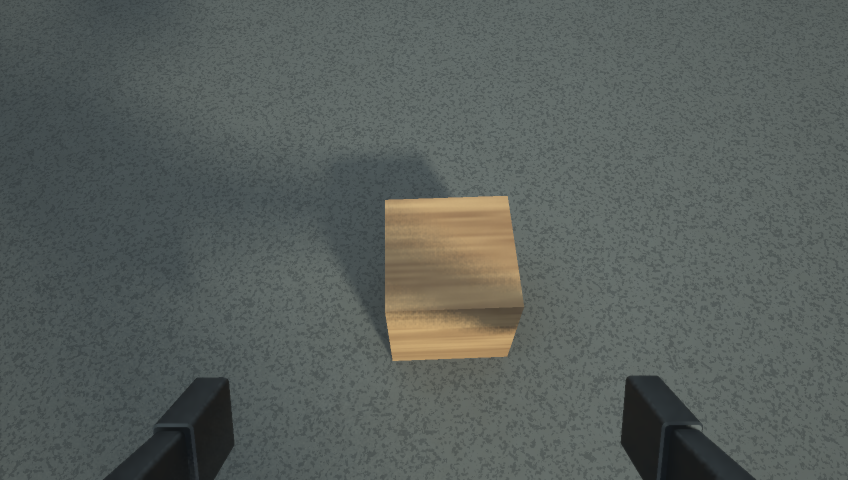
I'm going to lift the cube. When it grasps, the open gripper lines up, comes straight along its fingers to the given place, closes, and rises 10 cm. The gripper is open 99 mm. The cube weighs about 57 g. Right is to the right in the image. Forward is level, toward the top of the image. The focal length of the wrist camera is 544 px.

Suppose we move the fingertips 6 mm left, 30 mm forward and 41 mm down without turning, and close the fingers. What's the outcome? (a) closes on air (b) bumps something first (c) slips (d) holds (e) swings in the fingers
a

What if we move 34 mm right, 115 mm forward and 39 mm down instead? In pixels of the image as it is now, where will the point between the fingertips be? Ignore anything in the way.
[506, 164]

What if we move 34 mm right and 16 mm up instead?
[574, 391]

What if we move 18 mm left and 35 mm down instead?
[369, 442]

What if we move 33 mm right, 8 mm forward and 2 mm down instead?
[552, 381]
